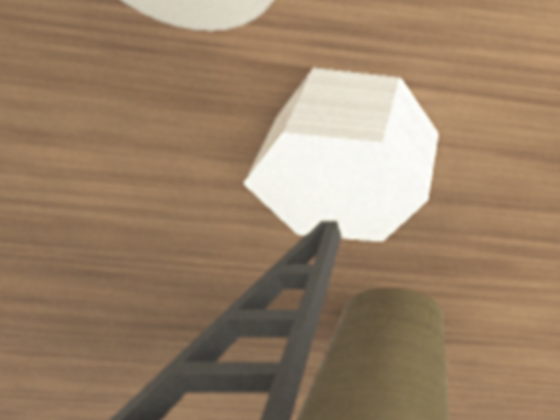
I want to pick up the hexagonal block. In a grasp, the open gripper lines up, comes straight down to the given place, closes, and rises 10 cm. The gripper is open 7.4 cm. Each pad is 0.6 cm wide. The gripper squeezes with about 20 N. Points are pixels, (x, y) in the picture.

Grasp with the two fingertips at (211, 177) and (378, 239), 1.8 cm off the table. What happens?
The fingers miss it, and close on air.
